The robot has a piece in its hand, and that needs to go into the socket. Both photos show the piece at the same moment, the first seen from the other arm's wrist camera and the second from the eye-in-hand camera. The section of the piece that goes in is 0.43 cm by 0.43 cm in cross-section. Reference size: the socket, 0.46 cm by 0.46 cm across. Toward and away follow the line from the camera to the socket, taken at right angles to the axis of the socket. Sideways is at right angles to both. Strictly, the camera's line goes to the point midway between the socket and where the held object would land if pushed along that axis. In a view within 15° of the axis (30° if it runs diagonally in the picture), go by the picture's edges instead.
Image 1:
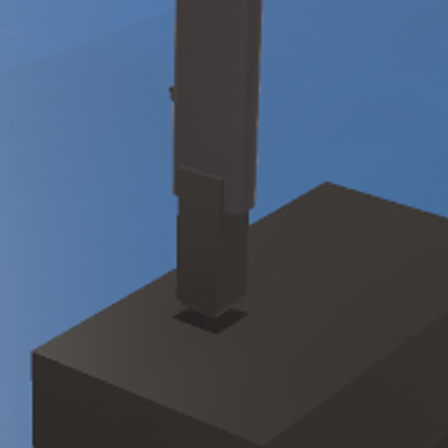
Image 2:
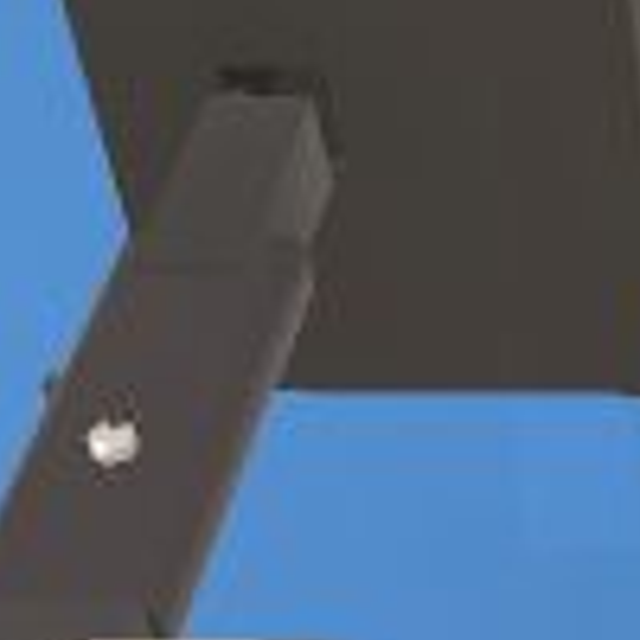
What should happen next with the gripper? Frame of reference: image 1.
It's lined up and straight, so slide it straight in.
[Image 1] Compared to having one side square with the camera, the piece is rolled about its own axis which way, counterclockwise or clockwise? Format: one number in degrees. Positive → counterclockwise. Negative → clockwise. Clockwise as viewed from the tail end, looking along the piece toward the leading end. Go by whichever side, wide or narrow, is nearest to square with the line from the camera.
-35
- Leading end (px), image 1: (210, 305)
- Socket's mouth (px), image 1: (210, 315)
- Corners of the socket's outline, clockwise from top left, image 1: (173, 317), (204, 298), (247, 313), (216, 333)
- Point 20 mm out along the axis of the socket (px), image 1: (215, 101)
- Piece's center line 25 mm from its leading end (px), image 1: (217, 33)
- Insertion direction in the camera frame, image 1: [0.00, 0.92, 0.39]
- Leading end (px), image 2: (276, 128)
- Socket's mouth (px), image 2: (281, 116)
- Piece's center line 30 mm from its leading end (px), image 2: (82, 586)
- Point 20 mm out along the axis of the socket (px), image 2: (162, 397)
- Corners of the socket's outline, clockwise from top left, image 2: (216, 68), (325, 69), (346, 163), (239, 162)
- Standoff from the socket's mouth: 1.0 mm
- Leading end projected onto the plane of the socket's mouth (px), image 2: (281, 116)
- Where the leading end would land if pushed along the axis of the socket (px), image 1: (210, 315)
